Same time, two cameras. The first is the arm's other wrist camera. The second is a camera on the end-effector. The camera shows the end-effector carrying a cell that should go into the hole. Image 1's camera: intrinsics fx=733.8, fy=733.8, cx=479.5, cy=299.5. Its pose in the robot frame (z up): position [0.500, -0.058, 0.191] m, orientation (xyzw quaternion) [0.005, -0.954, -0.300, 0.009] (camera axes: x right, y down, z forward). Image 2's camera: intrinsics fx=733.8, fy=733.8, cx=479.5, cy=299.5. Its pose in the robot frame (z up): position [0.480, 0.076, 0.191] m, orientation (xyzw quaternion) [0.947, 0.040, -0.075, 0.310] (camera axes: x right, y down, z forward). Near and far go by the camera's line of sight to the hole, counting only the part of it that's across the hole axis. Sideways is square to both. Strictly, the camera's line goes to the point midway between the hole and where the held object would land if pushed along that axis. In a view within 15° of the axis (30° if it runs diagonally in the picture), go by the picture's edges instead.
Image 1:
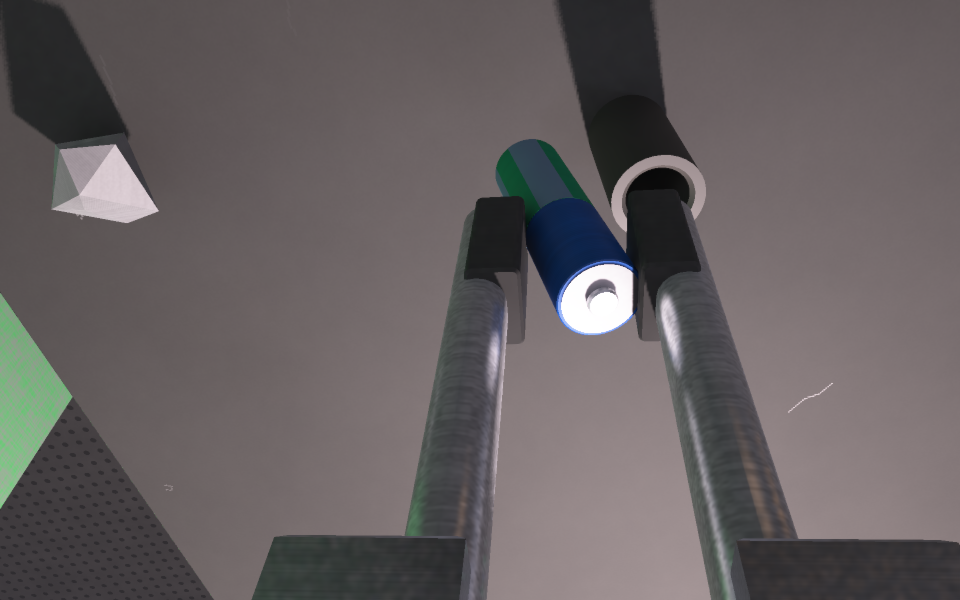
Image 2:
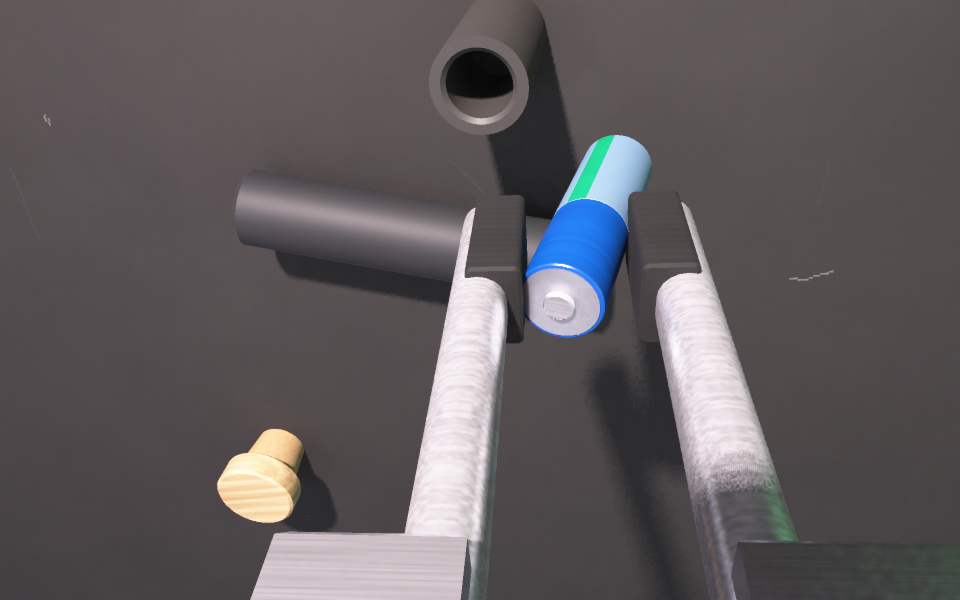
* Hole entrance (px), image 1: (658, 198)
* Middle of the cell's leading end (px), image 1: (528, 170)
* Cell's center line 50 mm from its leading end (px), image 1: (601, 299)
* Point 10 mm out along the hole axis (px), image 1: (668, 219)
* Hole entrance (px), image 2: (478, 87)
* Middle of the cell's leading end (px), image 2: (617, 166)
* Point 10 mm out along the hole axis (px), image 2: (470, 104)
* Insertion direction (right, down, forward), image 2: [0.17, -0.58, 0.80]
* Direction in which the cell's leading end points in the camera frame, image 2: [0.32, -0.57, 0.76]
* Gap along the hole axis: 9 mm
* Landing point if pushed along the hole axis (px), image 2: (618, 149)
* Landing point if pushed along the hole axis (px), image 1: (525, 153)

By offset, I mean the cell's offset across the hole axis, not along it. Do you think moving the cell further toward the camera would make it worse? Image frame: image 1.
Yes

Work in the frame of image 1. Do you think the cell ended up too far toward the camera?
Yes

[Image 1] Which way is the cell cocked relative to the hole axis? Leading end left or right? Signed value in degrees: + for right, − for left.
-9

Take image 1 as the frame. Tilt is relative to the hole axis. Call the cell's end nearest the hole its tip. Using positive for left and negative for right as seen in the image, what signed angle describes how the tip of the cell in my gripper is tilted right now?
9°

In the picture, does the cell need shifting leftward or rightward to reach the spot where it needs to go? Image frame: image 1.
It needs shifting rightward.

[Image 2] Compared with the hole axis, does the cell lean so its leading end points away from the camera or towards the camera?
Towards
